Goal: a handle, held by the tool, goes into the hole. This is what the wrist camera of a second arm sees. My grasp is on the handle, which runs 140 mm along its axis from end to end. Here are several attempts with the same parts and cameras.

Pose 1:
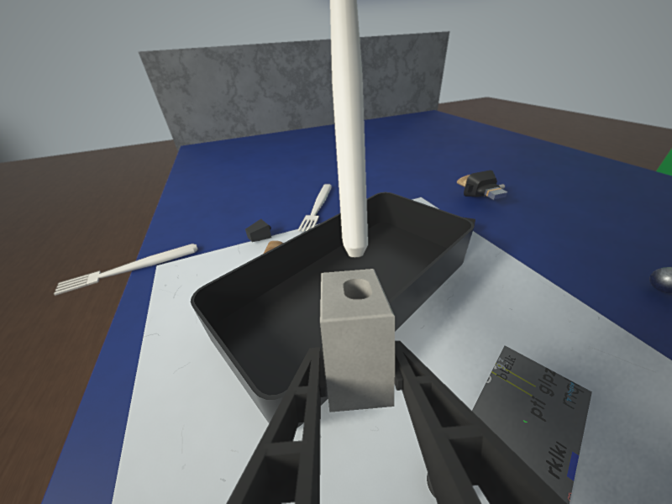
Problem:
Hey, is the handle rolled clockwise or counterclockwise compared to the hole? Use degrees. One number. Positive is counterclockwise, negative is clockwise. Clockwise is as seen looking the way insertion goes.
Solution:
0
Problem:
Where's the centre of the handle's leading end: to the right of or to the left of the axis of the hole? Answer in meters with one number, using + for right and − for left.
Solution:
0.0000
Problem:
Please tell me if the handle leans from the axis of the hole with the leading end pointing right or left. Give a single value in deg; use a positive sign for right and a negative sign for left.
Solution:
0
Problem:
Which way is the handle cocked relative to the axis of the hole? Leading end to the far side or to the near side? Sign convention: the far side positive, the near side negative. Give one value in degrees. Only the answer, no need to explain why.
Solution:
0
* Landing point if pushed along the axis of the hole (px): (357, 288)

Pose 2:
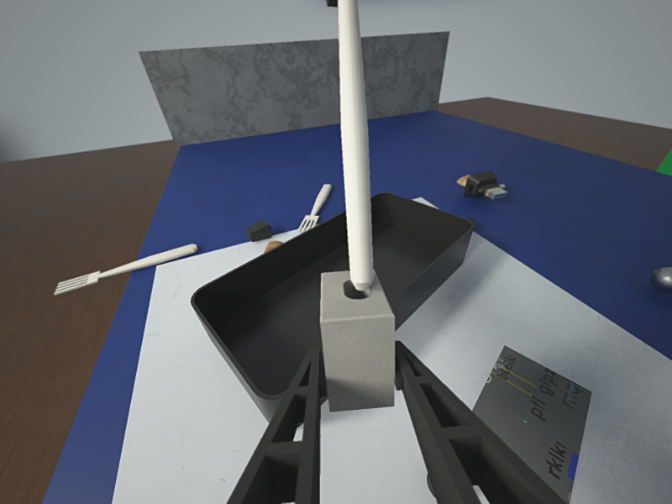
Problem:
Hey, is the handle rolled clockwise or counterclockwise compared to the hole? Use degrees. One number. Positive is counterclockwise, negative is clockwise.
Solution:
-5
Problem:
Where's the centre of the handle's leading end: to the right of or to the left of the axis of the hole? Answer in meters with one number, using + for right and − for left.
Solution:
0.0019
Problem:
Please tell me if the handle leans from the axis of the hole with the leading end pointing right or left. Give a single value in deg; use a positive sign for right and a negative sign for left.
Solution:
0
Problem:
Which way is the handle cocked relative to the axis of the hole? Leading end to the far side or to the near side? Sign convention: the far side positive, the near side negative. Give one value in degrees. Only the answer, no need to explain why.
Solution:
-3
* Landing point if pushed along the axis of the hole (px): (362, 286)
